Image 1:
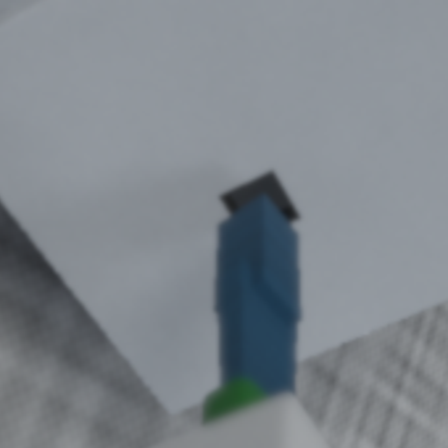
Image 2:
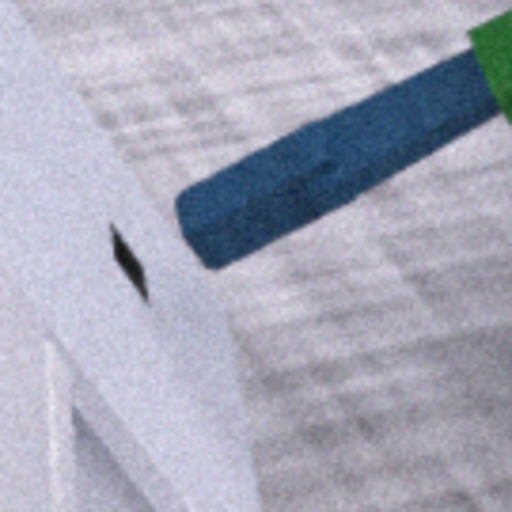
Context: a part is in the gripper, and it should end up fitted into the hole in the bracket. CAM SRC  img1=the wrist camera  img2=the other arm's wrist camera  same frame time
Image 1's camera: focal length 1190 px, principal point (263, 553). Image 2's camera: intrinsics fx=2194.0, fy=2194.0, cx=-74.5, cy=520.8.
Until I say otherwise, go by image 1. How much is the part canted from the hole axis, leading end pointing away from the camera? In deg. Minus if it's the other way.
0

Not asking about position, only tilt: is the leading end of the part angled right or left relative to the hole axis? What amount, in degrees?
0°

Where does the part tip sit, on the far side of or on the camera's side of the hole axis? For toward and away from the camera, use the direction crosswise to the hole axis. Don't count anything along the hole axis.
camera's side

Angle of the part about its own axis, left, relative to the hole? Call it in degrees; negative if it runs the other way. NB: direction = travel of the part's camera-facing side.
+9
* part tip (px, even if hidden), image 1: (258, 223)
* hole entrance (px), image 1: (260, 207)
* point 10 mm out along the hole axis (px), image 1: (259, 267)
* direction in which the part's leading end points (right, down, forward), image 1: [0.00, -0.75, 0.66]
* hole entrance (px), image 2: (129, 263)
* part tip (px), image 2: (190, 236)
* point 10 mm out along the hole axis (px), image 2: (231, 210)
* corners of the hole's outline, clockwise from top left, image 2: (111, 223), (142, 267), (148, 304), (116, 259)
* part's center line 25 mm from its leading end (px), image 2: (460, 94)
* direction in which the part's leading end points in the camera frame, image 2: [-0.84, 0.42, 0.36]
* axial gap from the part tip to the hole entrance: 6.3 mm
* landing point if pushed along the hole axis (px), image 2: (126, 269)
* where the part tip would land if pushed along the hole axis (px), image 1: (258, 187)

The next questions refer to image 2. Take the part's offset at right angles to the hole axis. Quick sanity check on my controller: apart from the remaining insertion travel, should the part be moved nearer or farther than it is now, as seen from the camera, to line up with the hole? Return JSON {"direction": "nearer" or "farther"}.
{"direction": "farther"}
